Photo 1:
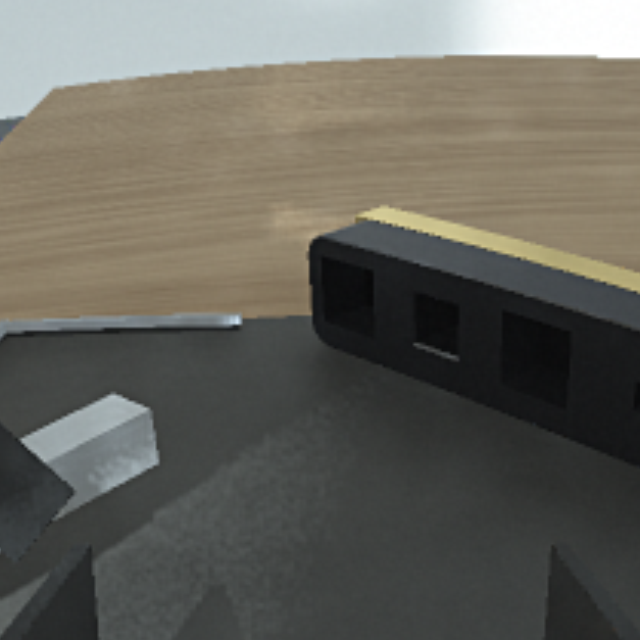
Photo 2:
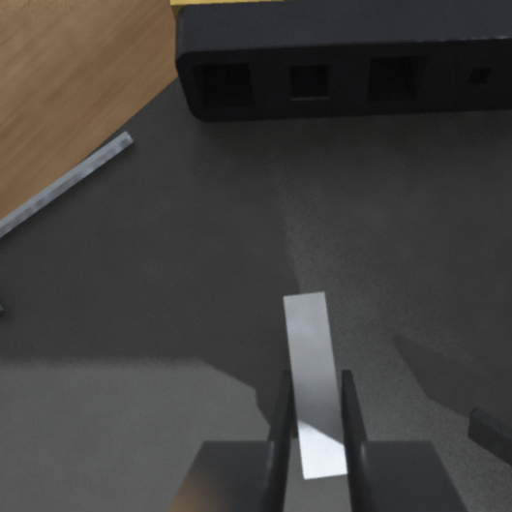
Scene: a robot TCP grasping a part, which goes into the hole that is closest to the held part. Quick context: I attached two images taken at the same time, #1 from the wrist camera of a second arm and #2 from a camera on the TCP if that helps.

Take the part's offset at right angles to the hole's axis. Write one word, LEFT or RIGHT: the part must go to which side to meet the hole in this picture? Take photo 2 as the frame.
RIGHT

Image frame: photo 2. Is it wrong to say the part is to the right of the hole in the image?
Yes

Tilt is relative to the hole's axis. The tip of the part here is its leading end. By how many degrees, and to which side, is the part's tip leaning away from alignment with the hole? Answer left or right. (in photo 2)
4 degrees, left

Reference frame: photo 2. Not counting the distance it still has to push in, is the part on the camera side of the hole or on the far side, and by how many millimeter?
On the camera side, 3.9 mm.

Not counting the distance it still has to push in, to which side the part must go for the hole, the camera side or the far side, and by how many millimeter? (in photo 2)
To the far side, 3.9 mm.

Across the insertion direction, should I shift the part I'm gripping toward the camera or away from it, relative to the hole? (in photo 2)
I should shift it away from the camera.
